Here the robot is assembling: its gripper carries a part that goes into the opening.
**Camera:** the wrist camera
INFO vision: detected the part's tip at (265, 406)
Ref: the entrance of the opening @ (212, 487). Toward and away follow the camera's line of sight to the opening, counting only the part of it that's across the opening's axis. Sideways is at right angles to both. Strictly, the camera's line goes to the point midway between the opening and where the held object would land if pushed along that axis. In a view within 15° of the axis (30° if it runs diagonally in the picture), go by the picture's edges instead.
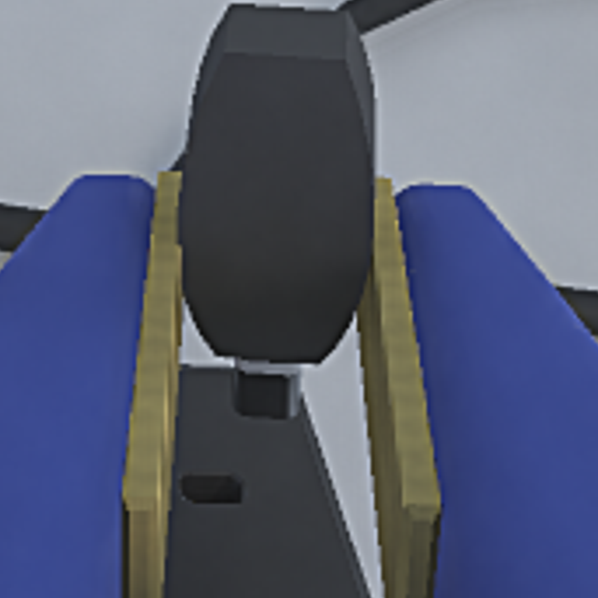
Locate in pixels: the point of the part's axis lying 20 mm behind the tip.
(278, 189)
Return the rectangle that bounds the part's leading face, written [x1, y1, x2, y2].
[232, 392, 298, 420]
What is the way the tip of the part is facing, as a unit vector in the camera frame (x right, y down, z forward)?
[-0.02, 0.74, 0.67]
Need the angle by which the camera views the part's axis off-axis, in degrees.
37
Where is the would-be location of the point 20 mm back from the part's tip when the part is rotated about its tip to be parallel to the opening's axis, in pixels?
(393, 187)
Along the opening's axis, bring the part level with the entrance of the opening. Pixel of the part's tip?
(224, 476)
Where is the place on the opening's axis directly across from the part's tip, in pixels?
(253, 416)
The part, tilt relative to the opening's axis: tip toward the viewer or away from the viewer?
away
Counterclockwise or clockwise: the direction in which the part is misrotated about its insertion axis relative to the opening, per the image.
clockwise
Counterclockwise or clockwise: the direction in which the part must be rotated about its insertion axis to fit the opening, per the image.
counterclockwise
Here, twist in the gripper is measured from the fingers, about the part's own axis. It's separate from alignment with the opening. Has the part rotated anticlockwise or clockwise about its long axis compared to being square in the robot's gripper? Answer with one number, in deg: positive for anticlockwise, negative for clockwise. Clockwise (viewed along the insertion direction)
-4
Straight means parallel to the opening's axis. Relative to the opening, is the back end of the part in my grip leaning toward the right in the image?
No
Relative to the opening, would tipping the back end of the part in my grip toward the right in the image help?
Yes
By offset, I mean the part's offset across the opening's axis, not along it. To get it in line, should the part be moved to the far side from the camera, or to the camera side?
To the camera side, 1.3 mm.
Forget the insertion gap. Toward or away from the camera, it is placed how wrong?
Too far away from the camera
